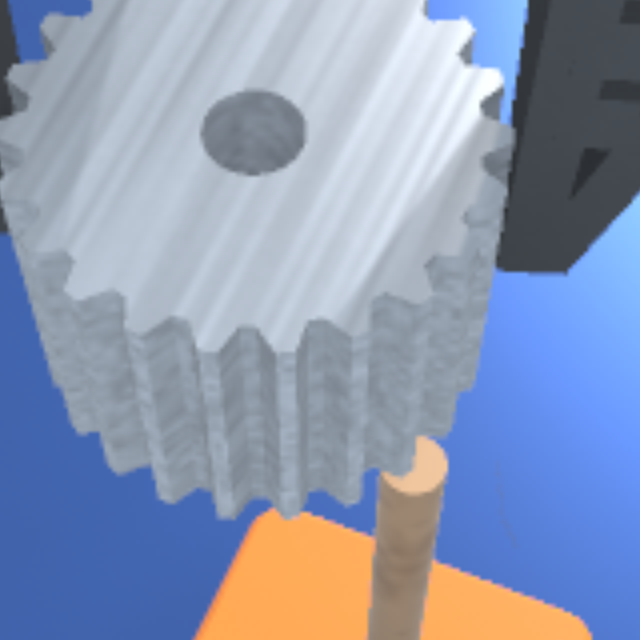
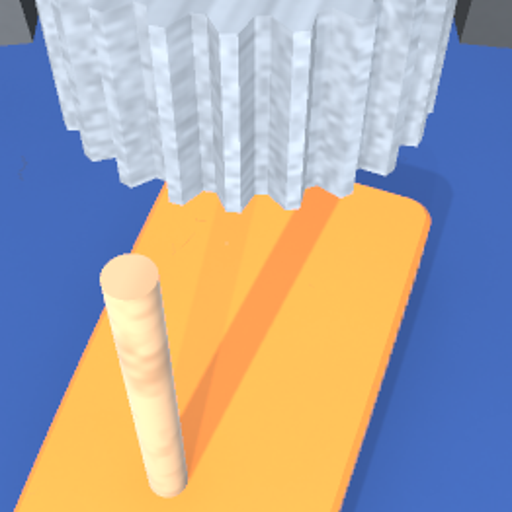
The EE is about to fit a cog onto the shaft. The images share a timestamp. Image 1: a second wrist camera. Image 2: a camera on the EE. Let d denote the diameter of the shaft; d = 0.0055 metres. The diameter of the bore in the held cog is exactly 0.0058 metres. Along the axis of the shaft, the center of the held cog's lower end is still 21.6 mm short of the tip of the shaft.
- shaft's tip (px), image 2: (129, 276)
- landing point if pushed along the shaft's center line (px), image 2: (247, 237)
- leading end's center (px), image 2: (246, 75)
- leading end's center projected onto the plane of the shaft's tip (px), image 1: (273, 502)
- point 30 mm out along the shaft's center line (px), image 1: (445, 191)
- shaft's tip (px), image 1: (413, 464)
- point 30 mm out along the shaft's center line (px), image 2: (82, 38)
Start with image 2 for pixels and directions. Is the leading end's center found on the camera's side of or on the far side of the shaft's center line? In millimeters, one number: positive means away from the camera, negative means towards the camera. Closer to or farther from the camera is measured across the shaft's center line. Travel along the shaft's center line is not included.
3
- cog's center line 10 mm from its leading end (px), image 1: (258, 219)
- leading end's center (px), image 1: (264, 328)
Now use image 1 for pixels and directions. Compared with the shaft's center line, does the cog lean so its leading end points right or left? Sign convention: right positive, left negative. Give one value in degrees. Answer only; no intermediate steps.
0
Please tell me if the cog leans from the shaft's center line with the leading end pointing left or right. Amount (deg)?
0°
